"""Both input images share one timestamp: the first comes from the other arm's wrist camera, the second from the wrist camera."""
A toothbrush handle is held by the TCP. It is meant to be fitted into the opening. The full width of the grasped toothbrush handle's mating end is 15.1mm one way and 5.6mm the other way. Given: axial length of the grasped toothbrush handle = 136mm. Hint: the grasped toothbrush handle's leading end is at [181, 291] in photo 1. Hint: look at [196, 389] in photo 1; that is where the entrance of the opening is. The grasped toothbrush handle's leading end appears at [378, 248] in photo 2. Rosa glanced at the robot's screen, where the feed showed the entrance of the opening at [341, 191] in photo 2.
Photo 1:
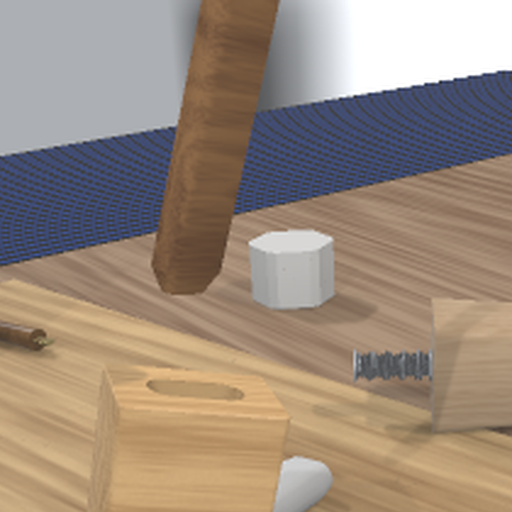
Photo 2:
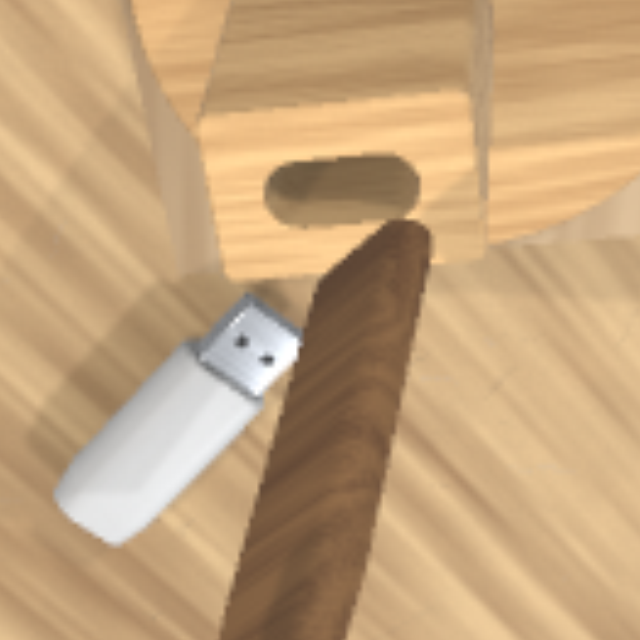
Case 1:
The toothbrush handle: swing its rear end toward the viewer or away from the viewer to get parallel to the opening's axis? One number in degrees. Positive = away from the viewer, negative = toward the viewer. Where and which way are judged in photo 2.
-1
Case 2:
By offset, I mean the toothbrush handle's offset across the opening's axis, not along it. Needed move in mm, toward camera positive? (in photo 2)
-3.9 mm
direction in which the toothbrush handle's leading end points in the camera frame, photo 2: [0.18, -0.66, 0.73]
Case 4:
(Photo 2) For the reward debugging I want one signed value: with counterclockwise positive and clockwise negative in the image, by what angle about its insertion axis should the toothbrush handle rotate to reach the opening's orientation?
-38°
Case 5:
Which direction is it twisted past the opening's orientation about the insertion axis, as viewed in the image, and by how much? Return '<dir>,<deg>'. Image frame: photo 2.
counterclockwise,38
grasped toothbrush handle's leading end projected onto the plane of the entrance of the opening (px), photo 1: [167, 392]
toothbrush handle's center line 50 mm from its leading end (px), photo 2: [303, 551]
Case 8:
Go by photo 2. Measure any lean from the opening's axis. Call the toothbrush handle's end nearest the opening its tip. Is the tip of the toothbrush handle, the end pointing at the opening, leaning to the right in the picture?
Yes
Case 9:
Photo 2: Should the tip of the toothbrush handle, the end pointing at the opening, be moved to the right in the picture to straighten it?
No
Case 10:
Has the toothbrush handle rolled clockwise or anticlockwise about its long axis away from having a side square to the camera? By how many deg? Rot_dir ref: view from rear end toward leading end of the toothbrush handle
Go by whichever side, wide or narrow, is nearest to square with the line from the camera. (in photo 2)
clockwise, 33°
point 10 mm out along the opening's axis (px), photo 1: [204, 335]
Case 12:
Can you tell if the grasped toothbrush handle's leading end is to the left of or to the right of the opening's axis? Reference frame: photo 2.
right
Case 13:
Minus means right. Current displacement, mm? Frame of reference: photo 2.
-4.8 mm
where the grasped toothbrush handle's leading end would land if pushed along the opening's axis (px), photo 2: [388, 165]
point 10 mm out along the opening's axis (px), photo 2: [334, 236]
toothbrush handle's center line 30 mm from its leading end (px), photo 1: [219, 105]
